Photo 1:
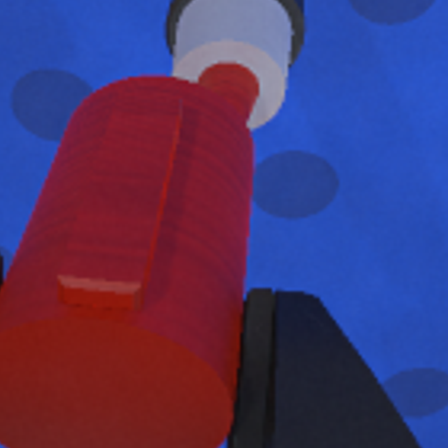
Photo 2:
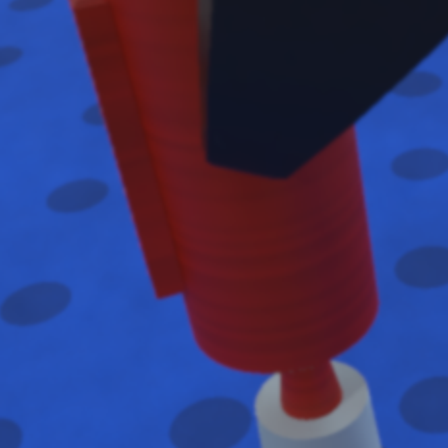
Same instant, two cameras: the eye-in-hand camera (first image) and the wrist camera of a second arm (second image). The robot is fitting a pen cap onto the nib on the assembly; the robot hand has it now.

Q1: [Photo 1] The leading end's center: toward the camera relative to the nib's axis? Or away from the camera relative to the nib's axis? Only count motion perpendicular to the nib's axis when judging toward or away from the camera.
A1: toward
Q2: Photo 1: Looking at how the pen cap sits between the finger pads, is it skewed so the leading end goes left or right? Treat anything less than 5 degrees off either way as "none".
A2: none
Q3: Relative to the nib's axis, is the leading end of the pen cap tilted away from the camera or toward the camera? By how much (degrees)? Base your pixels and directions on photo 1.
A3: 0 degrees
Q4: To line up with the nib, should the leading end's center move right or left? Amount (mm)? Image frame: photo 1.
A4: right, 6 mm
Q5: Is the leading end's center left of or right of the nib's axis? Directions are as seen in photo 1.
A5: left
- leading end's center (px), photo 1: [159, 150]
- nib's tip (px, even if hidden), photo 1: [222, 129]
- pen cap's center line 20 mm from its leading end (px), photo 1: [129, 276]
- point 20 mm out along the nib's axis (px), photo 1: [207, 244]
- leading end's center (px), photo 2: [286, 312]
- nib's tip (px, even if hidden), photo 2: [299, 334]
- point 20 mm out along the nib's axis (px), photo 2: [266, 167]
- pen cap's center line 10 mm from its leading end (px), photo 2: [268, 225]
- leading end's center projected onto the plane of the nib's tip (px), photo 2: [298, 371]
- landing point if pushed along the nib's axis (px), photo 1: [167, 113]
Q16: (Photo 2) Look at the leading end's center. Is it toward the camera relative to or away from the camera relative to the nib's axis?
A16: toward
